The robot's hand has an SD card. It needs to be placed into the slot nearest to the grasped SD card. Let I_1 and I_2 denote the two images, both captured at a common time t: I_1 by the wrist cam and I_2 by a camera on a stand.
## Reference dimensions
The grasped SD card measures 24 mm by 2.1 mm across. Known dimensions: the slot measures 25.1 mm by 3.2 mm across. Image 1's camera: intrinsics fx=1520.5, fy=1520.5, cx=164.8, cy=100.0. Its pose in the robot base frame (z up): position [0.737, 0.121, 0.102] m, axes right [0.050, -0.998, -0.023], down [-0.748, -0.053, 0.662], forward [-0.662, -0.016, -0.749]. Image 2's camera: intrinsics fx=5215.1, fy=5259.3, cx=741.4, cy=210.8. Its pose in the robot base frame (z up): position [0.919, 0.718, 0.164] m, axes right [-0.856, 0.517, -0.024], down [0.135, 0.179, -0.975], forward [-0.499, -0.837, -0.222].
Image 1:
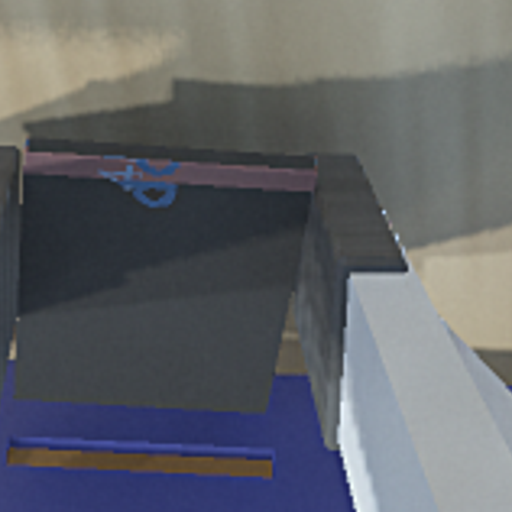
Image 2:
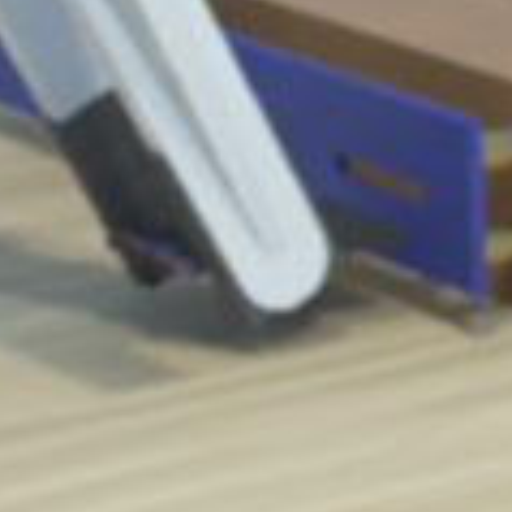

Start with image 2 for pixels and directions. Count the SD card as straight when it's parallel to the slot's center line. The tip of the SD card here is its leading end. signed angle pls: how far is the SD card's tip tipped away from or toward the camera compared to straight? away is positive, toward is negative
-2°
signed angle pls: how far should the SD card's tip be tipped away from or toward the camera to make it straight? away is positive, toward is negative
+2°
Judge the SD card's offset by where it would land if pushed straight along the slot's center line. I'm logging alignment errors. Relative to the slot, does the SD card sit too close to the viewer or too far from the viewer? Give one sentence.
It sits too far from the viewer.
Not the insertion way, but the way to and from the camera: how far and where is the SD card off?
1 mm too far from the camera
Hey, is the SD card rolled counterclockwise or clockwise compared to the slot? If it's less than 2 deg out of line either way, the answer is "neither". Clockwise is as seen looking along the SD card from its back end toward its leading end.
neither
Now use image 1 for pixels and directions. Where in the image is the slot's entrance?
[140, 456]
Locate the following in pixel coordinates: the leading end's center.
[140, 399]
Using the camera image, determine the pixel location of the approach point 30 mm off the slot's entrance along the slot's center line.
[155, 237]
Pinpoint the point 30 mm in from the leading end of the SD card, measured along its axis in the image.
[169, 171]
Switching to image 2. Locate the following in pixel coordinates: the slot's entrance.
[379, 180]
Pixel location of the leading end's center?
[366, 220]
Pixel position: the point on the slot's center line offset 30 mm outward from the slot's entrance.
[171, 211]
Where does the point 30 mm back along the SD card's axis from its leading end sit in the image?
[154, 253]
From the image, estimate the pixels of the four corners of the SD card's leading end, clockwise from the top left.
[328, 197], [404, 227], [405, 243], [329, 212]
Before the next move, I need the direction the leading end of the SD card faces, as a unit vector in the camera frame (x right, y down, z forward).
[0.88, -0.14, 0.46]
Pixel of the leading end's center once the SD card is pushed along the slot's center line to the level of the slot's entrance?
[381, 217]
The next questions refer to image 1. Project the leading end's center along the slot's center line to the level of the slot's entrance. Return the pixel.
[139, 413]
